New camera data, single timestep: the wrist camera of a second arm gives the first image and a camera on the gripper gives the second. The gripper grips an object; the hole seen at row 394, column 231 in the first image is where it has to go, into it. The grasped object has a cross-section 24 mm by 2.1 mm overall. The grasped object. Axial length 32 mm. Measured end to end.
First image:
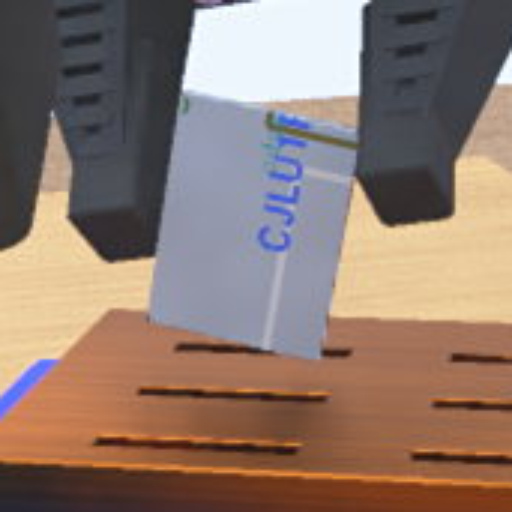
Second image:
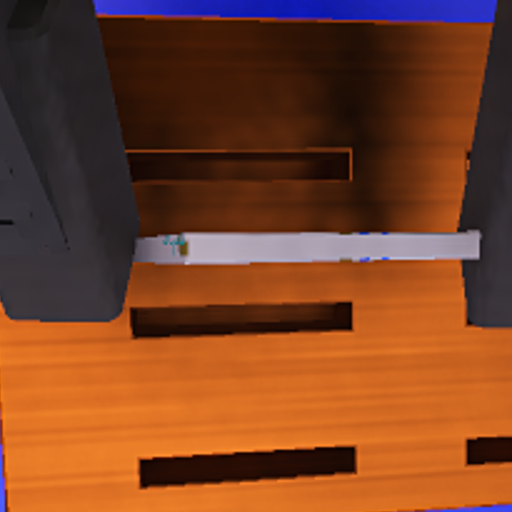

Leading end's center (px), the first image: [233, 339]
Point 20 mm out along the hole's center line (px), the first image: [223, 247]
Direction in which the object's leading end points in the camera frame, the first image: [-0.19, 0.93, 0.33]
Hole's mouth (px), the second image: [244, 319]
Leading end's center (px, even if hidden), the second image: [231, 249]
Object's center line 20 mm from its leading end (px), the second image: [292, 247]
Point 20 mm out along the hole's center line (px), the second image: [261, 340]
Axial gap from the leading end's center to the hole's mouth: 5 mm
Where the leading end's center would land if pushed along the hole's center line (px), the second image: [228, 248]
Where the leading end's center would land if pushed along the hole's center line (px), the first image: [235, 372]
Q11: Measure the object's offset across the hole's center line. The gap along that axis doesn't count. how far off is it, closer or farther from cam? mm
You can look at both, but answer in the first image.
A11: farther, 8 mm
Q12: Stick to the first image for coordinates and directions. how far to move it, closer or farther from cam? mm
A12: closer, 8 mm
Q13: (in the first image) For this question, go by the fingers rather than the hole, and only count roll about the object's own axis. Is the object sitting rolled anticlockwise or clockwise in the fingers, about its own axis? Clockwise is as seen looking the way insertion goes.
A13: Anticlockwise
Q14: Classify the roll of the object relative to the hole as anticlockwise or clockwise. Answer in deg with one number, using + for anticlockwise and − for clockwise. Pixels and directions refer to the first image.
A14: -1
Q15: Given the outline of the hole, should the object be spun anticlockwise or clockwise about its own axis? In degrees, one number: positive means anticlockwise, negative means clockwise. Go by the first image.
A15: +1
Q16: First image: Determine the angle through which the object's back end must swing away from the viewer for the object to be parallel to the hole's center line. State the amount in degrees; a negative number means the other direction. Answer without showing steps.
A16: +2
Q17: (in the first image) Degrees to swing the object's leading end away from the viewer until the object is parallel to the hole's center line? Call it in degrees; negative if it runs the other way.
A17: -2
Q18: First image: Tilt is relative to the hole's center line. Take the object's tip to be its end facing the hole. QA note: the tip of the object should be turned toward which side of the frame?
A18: Right
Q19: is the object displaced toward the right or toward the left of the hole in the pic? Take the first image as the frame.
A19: toward the right
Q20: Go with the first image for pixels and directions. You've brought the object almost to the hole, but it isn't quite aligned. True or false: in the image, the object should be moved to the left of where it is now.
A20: True
